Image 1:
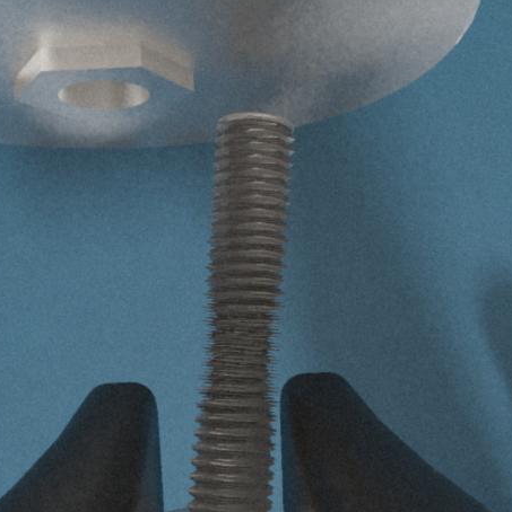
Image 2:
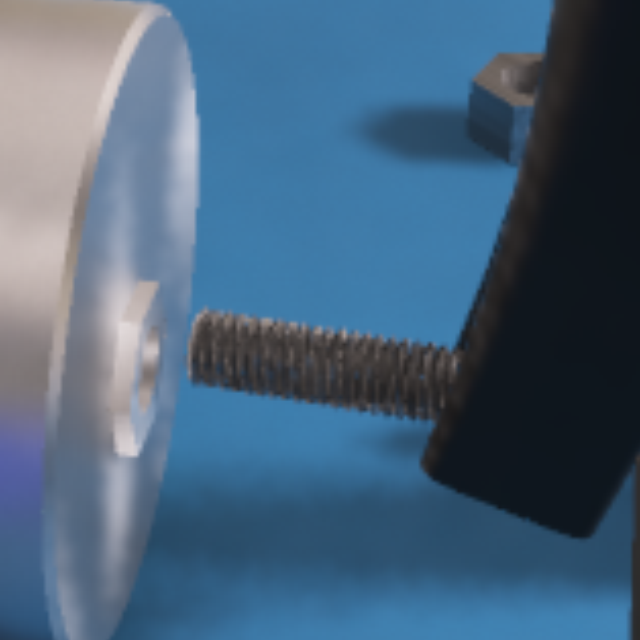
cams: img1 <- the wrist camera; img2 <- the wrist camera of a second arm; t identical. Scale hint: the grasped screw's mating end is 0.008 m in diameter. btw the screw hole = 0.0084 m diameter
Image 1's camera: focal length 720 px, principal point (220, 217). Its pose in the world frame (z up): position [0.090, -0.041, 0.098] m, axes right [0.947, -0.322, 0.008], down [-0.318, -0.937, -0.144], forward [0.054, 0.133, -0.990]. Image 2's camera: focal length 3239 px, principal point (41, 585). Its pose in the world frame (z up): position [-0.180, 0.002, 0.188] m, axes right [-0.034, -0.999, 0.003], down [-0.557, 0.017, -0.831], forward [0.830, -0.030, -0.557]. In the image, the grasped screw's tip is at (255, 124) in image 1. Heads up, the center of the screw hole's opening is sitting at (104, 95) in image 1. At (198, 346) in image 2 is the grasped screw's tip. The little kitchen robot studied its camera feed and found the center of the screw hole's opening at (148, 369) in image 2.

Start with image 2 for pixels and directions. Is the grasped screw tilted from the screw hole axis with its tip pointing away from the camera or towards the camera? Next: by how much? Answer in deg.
away, 7°
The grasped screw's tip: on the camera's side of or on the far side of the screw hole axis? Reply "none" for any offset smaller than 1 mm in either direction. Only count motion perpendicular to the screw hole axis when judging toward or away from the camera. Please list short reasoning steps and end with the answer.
Image 2: tip at (198, 346), screw hole at (148, 369)
Image 1: tip at (255, 124), screw hole at (104, 95)
Let g be the gap along the axis, d the offset away from image 2's camera, and s the offset downward in image 2
s ≈ -2.9 mm
In image 2 it looks 4.6 mm out along the axis: 0.98 g + 0.18 d = 4.6
In image 1 it looks 14.8 mm across the axis (right is positive): 0.93 d - 0.38 s = 14.8
Solving: g = 2.0 mm, d = 14.7 mm
=> far side
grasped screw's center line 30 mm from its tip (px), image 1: (234, 434)
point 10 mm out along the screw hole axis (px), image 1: (107, 201)
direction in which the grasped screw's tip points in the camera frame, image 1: [0.07, -0.98, 0.18]
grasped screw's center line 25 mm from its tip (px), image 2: (442, 385)
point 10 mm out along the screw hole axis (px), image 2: (252, 382)
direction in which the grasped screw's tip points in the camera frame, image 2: [-0.93, -0.17, 0.32]
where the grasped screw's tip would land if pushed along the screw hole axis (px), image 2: (178, 343)
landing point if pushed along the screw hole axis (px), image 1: (254, 105)
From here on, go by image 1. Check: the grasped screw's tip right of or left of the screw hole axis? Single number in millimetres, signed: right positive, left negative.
14.4
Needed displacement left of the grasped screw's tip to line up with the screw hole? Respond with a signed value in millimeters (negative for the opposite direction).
14.4
